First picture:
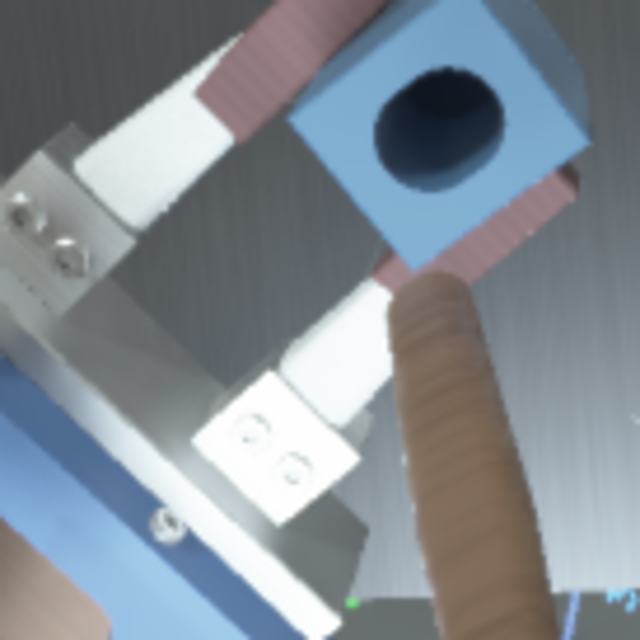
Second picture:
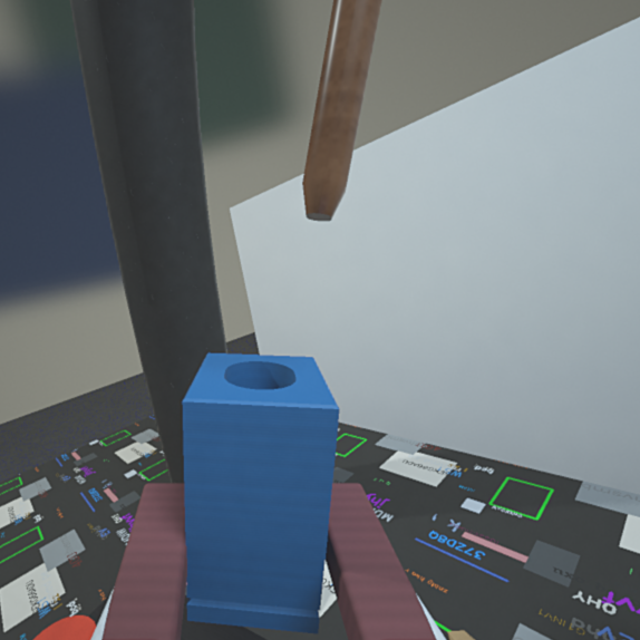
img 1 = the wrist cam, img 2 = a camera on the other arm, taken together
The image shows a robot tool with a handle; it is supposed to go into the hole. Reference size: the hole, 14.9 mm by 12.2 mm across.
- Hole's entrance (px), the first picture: [439, 130]
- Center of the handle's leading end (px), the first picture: [424, 292]
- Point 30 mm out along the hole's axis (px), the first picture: [419, 211]
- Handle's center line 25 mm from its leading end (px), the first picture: [451, 412]
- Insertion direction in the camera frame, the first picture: [0.05, -0.33, 0.94]
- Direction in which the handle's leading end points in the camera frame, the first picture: [-0.10, -0.37, 0.92]
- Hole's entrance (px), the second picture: [259, 373]
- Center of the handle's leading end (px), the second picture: [318, 217]
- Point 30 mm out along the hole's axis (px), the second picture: [266, 188]
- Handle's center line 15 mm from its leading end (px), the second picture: [339, 100]
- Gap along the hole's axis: 25.3 mm
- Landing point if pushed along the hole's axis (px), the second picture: [306, 387]
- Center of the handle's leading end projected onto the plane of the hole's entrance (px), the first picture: [440, 213]
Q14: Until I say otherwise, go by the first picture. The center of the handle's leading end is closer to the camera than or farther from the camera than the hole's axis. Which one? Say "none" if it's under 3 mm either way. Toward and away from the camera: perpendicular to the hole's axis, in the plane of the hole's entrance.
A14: Farther
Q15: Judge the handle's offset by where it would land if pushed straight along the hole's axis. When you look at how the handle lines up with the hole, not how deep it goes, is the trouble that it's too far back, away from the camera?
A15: Yes
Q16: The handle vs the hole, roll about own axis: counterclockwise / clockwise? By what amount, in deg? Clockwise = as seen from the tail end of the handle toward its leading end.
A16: 10.3 deg clockwise
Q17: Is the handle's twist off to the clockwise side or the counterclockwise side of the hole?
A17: clockwise
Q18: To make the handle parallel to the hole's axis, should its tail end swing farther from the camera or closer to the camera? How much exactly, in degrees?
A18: 0.4 deg closer
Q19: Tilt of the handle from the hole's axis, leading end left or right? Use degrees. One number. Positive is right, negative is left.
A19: -9.1
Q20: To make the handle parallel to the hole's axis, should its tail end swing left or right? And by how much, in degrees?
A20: 9.1 deg left
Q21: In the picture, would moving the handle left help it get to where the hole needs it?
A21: Yes
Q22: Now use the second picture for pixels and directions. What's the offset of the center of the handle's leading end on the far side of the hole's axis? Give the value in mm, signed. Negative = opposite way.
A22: -5.1
